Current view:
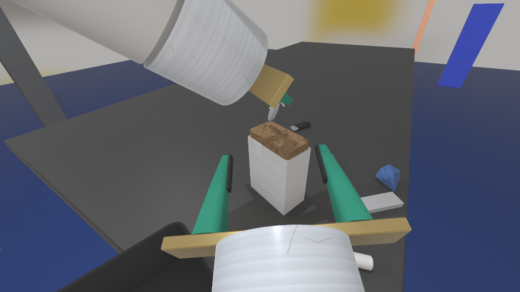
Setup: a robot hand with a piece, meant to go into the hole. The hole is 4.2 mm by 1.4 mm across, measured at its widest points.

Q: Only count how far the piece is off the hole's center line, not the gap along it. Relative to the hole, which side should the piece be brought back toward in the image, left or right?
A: Left
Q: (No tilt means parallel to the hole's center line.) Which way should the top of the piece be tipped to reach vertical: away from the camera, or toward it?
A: away
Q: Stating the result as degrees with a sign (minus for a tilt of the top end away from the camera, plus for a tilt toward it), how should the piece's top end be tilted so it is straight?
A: -36°
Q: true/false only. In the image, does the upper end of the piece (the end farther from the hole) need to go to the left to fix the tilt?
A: true
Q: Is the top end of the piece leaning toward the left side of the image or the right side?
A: Right side
